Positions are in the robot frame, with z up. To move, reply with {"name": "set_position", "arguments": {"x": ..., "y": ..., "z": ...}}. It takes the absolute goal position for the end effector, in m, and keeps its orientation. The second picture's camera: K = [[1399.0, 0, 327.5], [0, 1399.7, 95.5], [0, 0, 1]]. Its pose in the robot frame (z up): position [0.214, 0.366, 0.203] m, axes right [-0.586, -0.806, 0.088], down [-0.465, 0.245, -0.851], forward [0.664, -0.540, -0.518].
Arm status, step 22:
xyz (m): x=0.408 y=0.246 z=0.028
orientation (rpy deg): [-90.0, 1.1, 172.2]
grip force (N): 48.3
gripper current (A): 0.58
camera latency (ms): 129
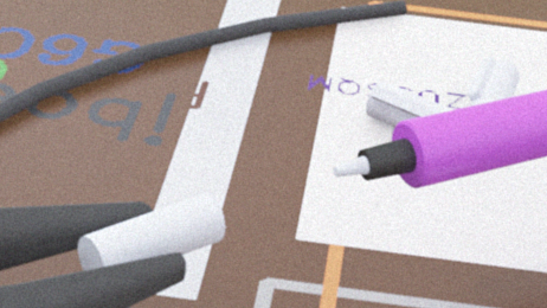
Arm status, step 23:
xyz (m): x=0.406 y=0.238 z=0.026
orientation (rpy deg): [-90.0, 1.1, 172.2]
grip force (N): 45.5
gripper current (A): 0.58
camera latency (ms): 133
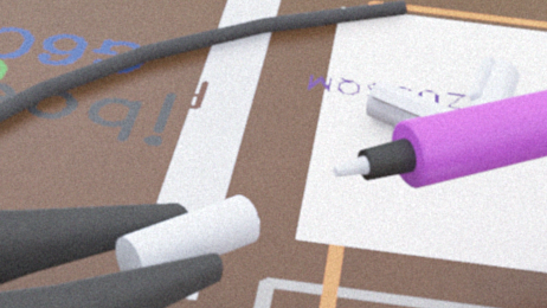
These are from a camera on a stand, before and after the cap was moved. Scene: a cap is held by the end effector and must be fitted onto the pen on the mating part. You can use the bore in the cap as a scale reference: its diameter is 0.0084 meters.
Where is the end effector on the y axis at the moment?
0.238
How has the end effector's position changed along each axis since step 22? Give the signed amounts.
x=-0.002 y=-0.008 z=-0.002
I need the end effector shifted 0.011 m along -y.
{"name": "set_position", "arguments": {"x": 0.406, "y": 0.227, "z": 0.026}}
